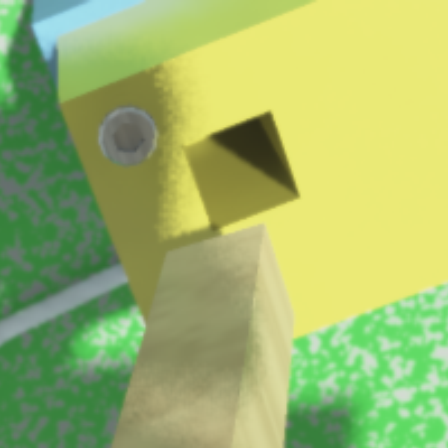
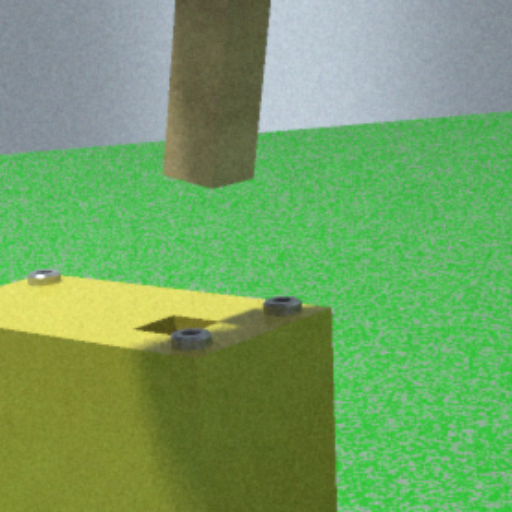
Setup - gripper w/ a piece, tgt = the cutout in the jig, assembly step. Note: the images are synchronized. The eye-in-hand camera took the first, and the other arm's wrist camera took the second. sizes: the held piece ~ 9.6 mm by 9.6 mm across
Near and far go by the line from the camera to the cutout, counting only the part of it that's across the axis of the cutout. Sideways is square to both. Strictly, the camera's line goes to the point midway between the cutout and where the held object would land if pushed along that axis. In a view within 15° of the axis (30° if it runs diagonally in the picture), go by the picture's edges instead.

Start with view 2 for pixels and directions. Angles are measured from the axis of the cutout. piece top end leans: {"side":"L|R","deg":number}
{"side":"R","deg":8}
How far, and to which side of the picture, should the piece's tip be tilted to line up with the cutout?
8° to the right
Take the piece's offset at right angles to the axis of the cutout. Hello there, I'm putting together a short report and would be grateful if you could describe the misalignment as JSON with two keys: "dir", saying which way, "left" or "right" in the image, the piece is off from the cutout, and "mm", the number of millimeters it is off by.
{"dir": "right", "mm": 6}
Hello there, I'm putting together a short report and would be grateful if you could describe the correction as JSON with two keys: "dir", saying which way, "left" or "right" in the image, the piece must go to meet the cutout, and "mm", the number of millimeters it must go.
{"dir": "left", "mm": 6}
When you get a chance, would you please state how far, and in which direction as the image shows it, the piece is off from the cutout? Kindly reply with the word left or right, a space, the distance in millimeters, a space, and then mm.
right 6 mm
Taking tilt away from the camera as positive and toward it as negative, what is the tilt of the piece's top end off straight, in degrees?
-6°
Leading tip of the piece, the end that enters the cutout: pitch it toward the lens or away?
Toward the lens
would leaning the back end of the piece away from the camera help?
yes
